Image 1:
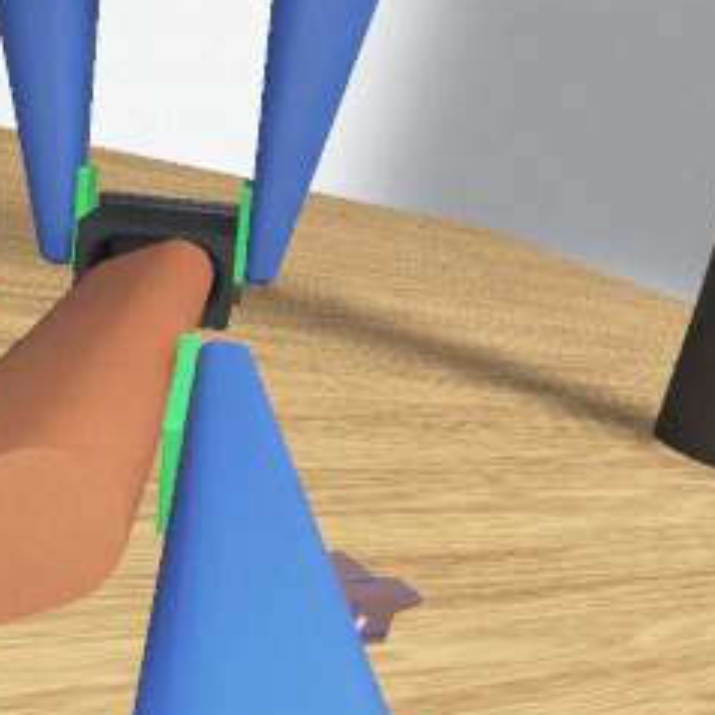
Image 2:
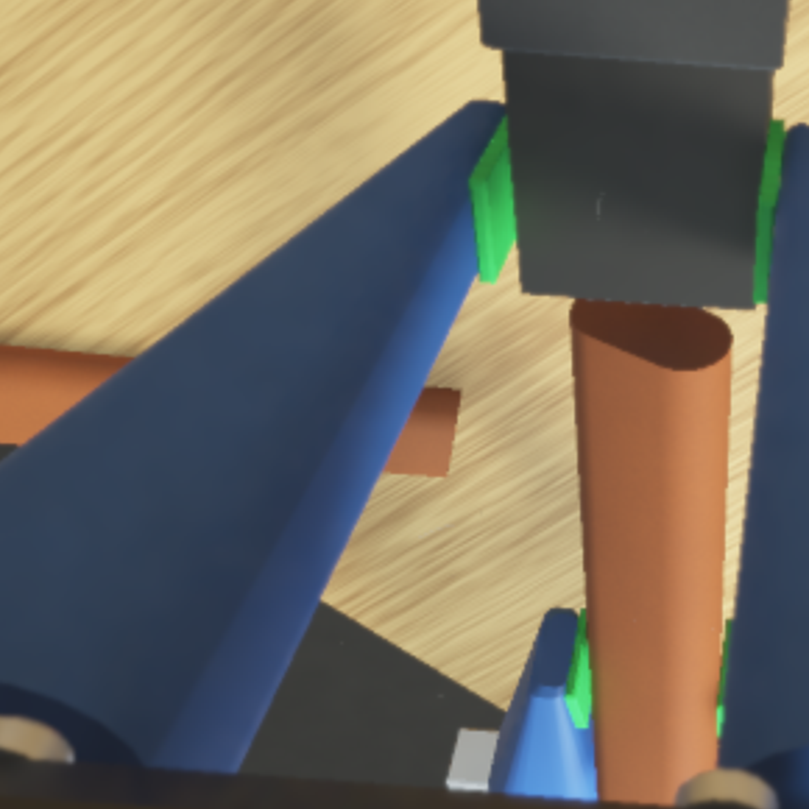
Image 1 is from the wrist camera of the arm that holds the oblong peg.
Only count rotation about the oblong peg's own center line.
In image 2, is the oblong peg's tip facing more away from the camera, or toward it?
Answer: toward
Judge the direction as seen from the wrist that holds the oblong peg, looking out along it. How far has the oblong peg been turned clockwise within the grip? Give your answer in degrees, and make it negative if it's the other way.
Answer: -24.6
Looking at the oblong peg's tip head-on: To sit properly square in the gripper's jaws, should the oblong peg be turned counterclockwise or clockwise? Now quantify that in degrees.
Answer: counterclockwise, 24.6°
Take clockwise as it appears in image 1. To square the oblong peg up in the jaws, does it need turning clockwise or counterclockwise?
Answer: clockwise
